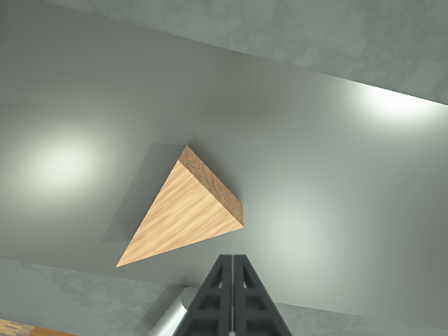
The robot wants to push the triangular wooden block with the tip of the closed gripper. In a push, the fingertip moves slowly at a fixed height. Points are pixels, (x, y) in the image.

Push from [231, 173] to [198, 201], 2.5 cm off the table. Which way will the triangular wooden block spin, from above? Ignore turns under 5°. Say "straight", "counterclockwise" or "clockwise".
straight
